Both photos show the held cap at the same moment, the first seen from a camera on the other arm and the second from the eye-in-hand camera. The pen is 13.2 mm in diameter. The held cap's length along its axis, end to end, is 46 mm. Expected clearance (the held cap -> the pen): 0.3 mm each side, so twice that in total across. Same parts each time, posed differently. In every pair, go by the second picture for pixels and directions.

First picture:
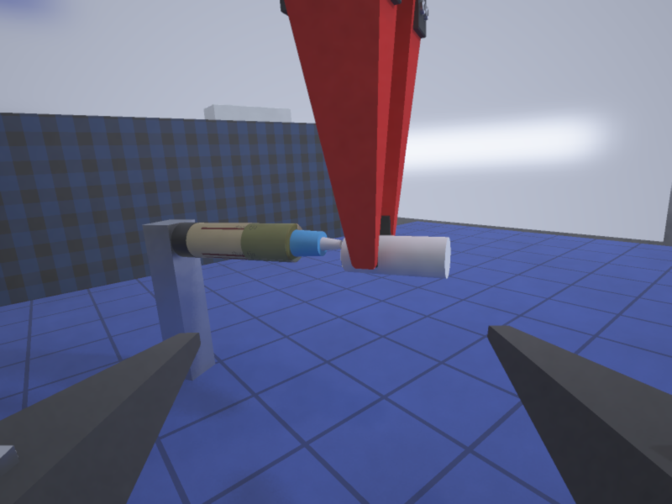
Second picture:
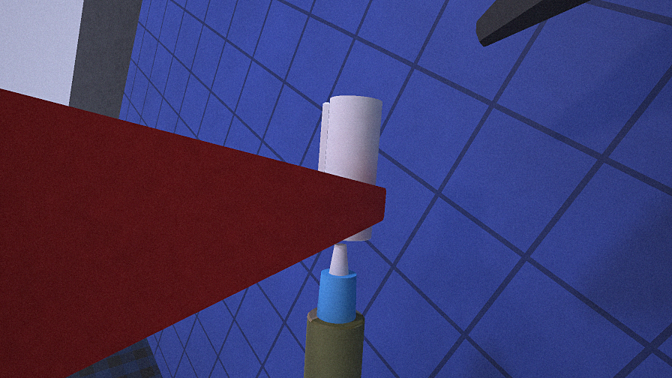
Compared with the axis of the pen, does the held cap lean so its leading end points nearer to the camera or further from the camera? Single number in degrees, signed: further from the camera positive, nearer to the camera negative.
0.7
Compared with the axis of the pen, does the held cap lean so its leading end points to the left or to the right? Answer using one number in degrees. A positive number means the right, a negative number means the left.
-0.9
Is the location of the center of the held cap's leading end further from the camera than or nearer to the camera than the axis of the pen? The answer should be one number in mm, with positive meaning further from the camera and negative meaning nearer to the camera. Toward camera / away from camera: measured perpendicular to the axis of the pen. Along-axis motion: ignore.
4.8
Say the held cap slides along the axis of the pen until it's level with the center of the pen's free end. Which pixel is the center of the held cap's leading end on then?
(345, 242)
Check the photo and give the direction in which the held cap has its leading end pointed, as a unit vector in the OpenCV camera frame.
[-0.08, 0.99, 0.07]

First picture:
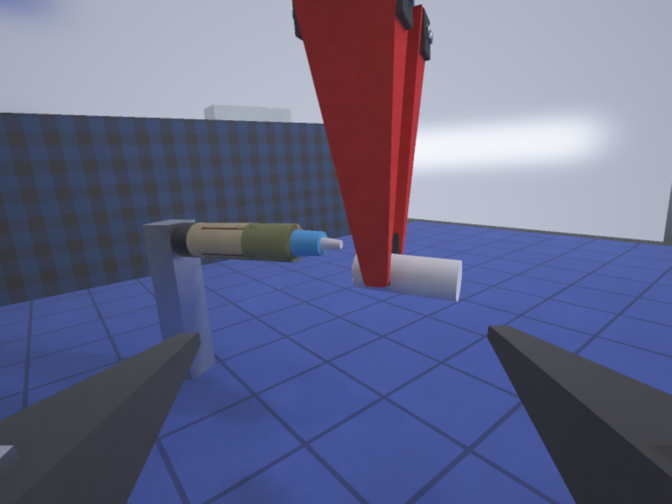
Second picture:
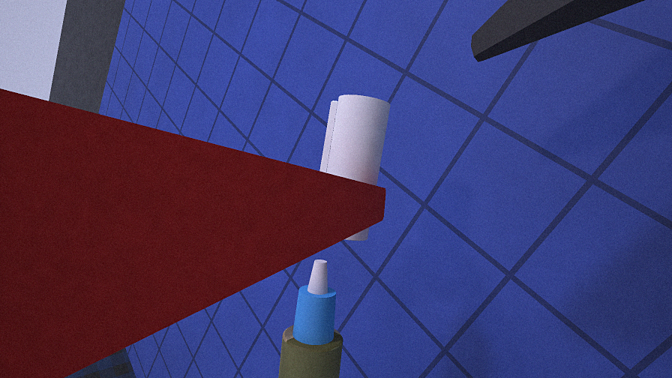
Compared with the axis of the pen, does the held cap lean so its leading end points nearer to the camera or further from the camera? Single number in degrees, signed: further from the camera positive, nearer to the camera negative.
-0.8
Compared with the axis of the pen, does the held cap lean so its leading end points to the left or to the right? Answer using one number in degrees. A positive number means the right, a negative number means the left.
-3.5
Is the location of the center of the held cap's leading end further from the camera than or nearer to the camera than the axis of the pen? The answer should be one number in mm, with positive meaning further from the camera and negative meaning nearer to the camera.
10.8
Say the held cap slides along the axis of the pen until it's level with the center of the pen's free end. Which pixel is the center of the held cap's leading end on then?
(339, 255)
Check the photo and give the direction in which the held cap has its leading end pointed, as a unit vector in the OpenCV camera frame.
[-0.16, 0.99, 0.05]

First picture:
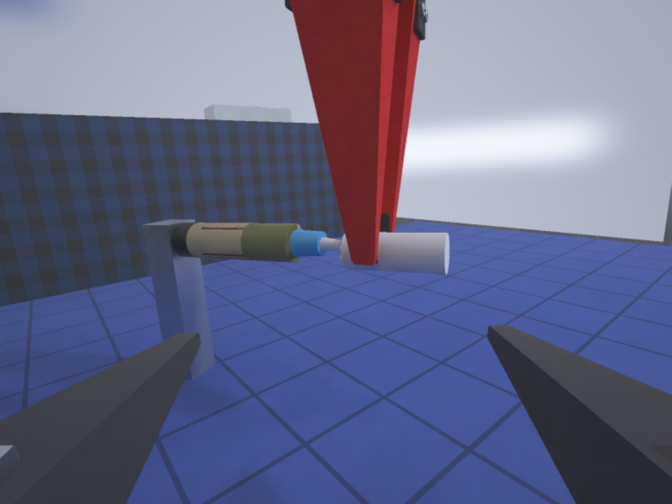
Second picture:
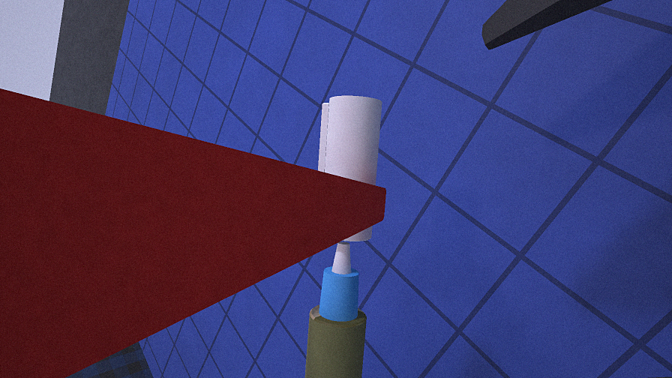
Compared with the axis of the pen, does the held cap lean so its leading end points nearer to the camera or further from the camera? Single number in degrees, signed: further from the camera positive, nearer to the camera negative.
0.5
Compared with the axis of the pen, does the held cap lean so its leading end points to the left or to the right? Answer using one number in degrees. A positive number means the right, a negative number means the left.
0.3
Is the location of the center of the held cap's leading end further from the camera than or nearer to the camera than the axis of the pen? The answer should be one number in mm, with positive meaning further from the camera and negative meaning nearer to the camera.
4.0
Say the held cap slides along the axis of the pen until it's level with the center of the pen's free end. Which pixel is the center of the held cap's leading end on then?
(345, 240)
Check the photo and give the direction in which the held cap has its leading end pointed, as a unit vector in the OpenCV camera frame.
[-0.07, 0.99, 0.07]

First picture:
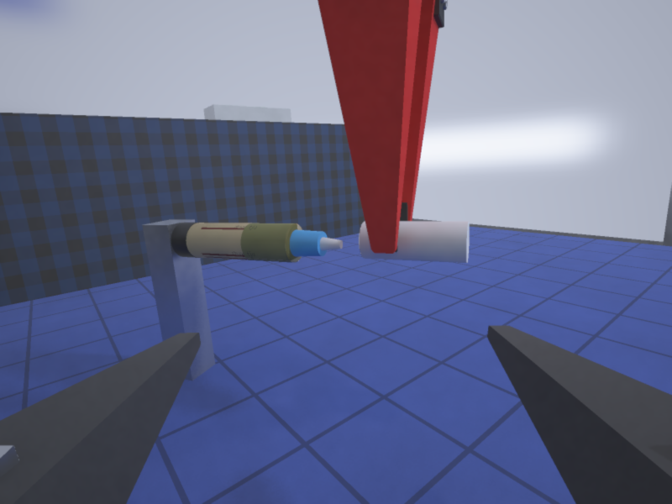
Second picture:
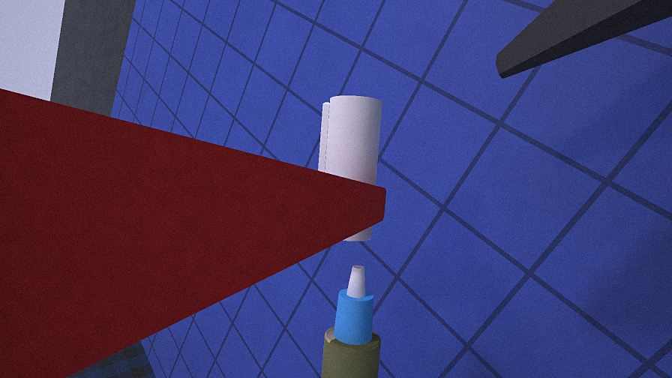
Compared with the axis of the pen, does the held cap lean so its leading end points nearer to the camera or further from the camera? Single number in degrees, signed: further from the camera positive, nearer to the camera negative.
0.0
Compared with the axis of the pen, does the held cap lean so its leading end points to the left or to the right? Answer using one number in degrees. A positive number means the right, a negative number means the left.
0.0
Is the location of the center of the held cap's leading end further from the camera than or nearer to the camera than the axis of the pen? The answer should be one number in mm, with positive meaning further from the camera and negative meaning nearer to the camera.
2.2
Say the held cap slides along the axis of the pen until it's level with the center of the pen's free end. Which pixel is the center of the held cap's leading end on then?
(343, 263)
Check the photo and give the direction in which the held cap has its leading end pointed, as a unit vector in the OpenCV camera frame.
[-0.08, 0.99, 0.07]
